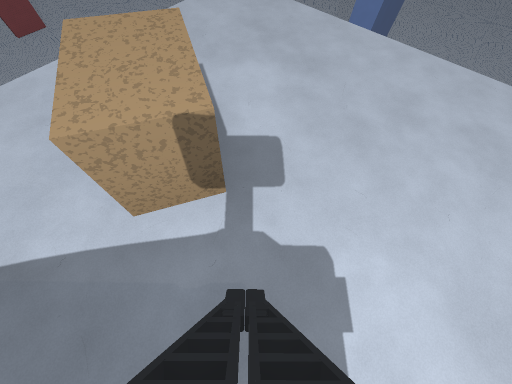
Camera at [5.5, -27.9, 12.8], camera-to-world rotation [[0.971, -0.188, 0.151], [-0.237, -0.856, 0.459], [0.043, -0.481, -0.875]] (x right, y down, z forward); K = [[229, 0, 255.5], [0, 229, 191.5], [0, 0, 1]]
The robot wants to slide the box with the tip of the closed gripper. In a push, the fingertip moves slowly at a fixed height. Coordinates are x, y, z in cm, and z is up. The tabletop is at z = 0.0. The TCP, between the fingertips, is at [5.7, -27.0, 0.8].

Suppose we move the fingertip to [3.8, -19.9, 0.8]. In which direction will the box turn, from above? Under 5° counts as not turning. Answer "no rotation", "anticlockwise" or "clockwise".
no rotation
